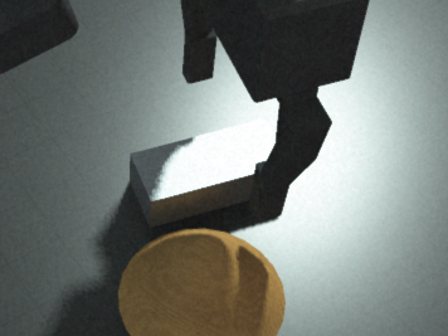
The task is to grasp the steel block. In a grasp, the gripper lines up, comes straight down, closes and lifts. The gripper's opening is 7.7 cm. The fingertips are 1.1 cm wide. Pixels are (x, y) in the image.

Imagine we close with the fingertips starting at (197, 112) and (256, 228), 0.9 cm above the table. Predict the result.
It's held firmly, and lifts cleanly.
